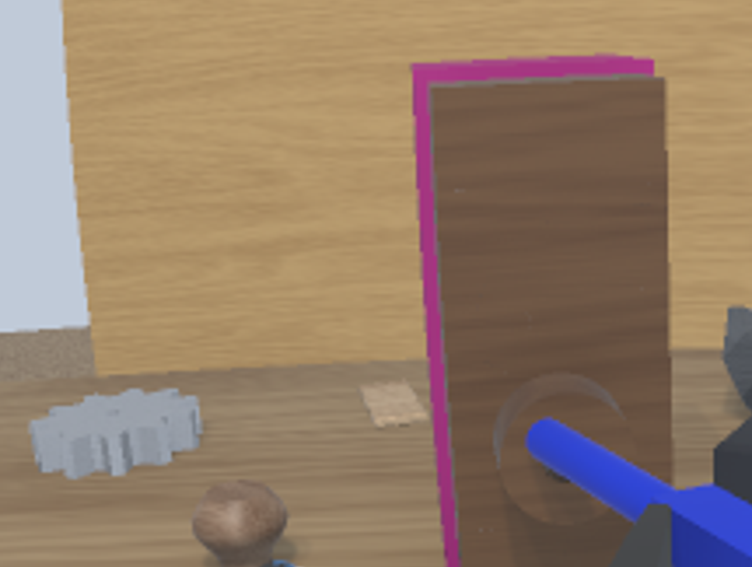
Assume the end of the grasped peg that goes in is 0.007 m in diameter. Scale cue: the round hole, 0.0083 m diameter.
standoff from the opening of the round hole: 1.2 mm
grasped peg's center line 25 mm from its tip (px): (616, 482)
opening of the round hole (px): (568, 459)
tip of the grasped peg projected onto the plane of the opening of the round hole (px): (545, 437)
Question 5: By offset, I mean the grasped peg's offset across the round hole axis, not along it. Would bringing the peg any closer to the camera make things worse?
Yes
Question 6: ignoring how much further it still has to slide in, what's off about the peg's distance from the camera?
it's too close
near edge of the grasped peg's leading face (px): (539, 420)
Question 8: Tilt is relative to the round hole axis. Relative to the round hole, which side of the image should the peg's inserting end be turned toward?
Right
